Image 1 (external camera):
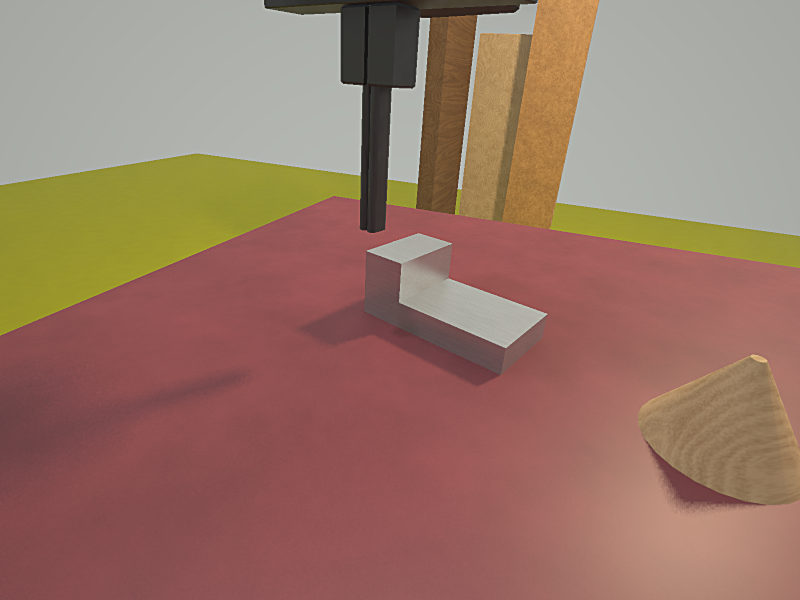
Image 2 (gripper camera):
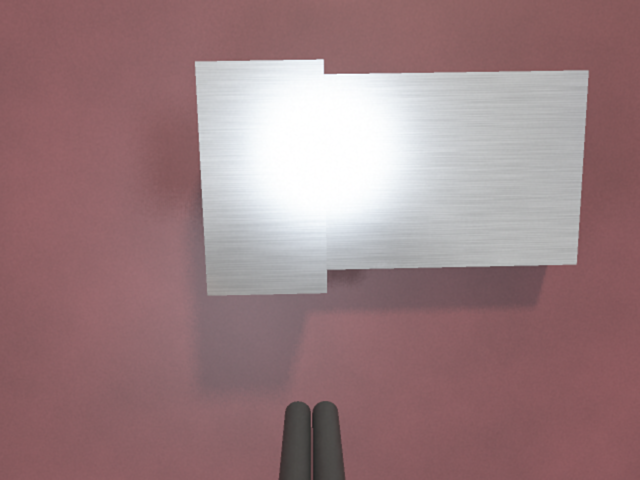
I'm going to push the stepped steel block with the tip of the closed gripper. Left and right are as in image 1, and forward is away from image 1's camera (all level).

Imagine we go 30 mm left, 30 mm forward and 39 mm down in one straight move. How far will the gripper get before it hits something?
All the way
